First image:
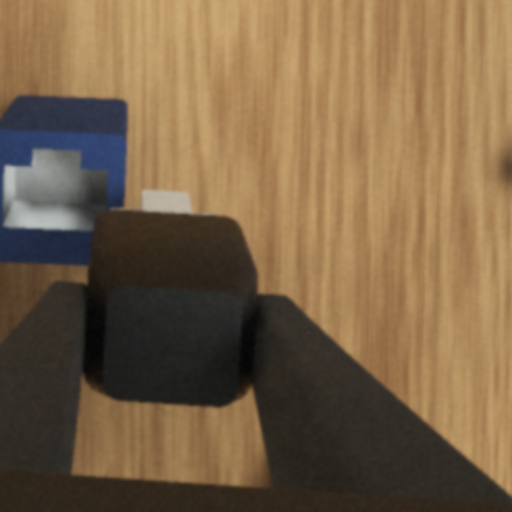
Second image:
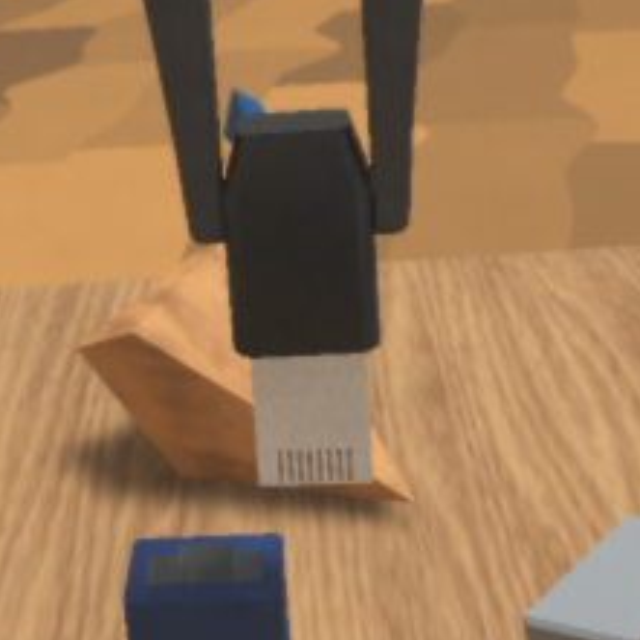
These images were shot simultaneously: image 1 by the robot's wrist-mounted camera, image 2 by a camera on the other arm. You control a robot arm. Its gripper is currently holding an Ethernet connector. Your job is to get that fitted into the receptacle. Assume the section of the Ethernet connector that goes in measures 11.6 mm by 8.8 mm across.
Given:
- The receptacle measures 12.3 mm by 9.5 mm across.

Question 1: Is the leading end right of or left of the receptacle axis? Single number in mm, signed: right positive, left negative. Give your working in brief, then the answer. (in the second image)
Leading end at (316, 473), receptacle at (205, 567)
Gap along the axis ≈ 11.0 mm
Pushed straight in, it lands at (323, 570)
Its miss has a component of 117.6 px right
Scale that way ≈ 9.45 px/mm
Offset = 117.6 / 9.45 = 12.4 mm
Final answer: 12.4
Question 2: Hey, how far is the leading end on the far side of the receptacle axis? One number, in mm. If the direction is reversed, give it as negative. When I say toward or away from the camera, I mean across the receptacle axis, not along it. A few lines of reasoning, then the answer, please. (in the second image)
The second image: leading end at (316, 473), receptacle at (205, 567)
The first image: leading end at (162, 239), receptacle at (55, 198)
Let g be the gap along the axis, d the offset away from the second image's camera, and s the offset to the right in the second image
s ≈ 12.4 mm
In the second image it looks 8.8 mm out along the axis: 0.9 g + 0.43 d - 0.01 s = 8.8
In the first image it looks 1.0 mm out along the axis: 0.21 g - 0.94 d - 0.28 s = 1.0
Solving: g = 11.0 mm, d = -2.3 mm
Final answer: -2.3
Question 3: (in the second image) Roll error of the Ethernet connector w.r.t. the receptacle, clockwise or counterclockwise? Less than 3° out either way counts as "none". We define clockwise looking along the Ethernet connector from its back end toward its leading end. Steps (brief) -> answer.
Across its leading end, its midline runs from (260, 475) to (373, 471)
Matched to the receptacle, that would run from (260, 475) to (373, 470)
So it's rolled about 1° clockwise
Final answer: none
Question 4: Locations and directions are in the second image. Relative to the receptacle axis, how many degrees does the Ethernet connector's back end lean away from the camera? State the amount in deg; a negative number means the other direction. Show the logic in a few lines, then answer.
If it were straight, the Ethernet connector would be seen about 67° from end-on
It's seen about 67° from end-on
Its back end leans 67 - 67 = 0°
Final answer: 0
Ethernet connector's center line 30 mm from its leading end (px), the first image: (169, 320)
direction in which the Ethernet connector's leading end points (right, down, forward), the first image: [0.05, -0.08, 1.00]
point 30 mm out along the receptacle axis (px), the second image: (182, 301)
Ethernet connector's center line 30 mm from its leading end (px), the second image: (297, 194)
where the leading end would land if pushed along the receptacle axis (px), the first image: (160, 218)
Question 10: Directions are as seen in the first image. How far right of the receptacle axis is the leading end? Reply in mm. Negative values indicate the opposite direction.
12.5
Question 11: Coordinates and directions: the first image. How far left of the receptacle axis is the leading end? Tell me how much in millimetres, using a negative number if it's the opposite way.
-12.5
